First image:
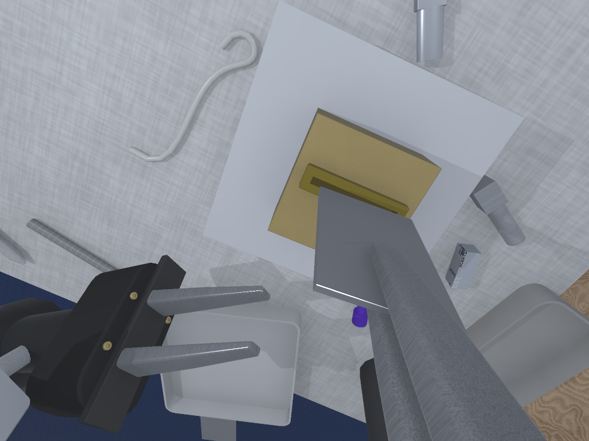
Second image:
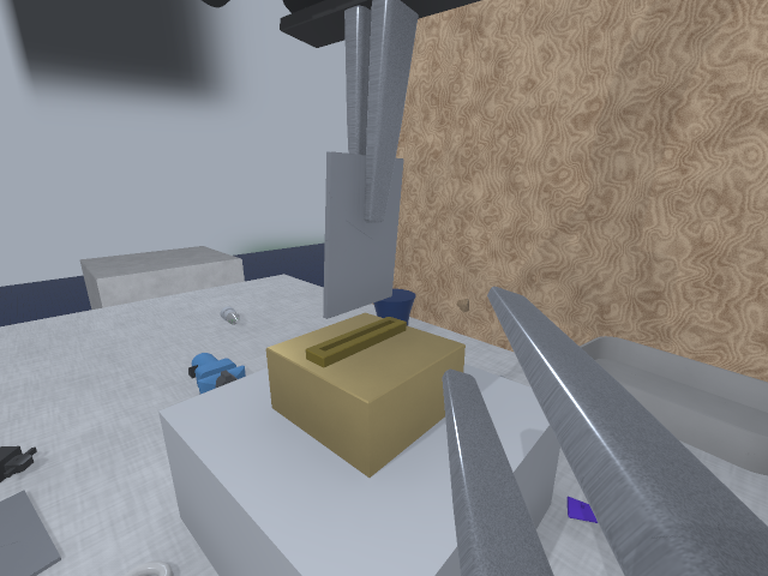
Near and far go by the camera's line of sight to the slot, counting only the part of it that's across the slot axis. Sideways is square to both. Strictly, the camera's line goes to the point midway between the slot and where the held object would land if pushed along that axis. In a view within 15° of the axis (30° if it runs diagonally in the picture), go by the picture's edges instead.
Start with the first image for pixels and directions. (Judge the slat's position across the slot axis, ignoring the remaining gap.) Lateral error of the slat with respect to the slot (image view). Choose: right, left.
Right

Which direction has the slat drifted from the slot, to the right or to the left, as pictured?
It has drifted to the right.

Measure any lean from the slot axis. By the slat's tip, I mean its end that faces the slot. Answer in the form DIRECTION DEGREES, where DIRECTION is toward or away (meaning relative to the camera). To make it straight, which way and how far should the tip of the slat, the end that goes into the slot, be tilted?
away 4

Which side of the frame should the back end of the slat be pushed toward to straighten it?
Right

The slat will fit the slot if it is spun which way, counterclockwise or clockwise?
clockwise
